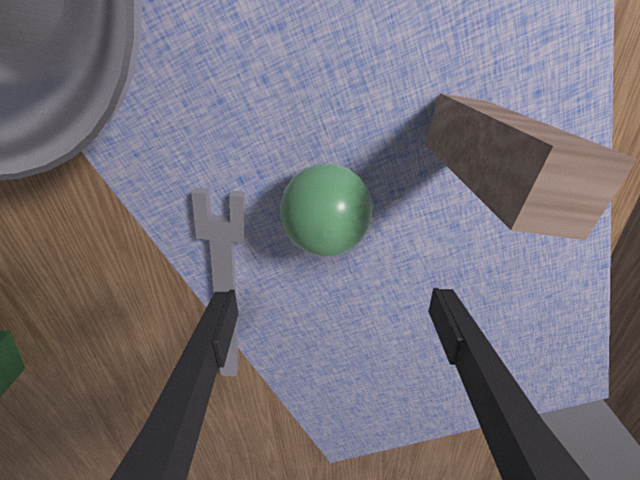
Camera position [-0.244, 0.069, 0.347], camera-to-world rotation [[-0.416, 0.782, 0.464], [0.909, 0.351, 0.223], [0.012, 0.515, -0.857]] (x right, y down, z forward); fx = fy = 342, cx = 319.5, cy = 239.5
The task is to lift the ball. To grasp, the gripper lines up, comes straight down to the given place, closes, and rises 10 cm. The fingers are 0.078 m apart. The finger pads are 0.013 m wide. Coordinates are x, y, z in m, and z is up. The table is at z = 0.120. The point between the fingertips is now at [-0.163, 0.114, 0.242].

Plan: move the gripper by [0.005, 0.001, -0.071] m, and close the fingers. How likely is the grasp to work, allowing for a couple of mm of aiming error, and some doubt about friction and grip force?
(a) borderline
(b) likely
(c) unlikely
c
